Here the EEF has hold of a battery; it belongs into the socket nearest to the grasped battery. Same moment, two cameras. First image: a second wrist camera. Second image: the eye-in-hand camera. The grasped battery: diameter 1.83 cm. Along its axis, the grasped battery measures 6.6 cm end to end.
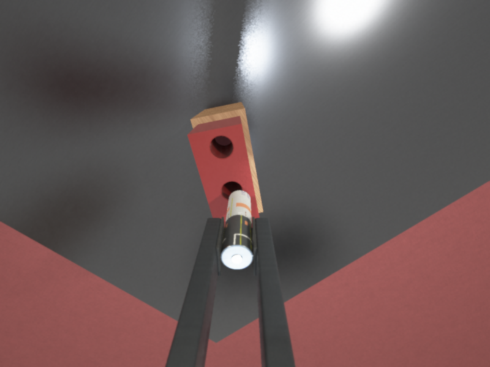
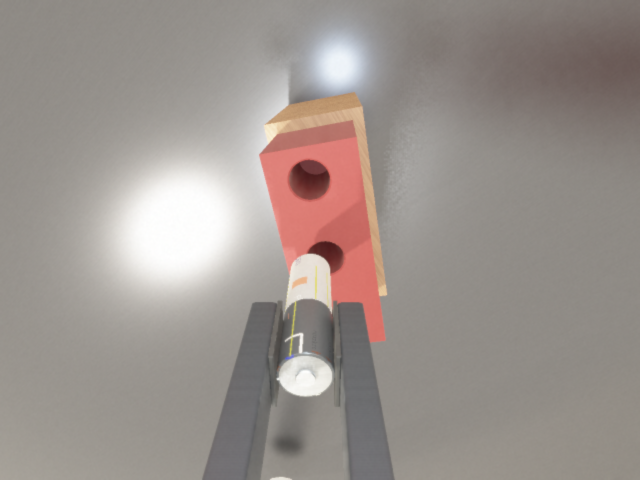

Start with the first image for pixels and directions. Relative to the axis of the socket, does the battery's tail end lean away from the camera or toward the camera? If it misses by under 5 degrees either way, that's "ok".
ok
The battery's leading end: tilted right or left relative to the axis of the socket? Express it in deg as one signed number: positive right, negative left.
2.7
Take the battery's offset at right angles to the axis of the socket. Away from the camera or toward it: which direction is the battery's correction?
Toward the camera.
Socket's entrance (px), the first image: (232, 191)
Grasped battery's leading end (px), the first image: (239, 199)
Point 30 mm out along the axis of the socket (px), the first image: (231, 208)
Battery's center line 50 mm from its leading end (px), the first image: (237, 239)
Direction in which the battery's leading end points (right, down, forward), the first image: [0.00, -0.43, 0.90]
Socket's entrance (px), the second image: (325, 258)
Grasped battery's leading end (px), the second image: (310, 270)
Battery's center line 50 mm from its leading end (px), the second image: (307, 343)
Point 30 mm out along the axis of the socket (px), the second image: (323, 292)
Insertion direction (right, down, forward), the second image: [0.05, -0.43, 0.90]
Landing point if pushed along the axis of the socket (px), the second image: (312, 256)
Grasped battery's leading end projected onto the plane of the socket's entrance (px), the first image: (239, 192)
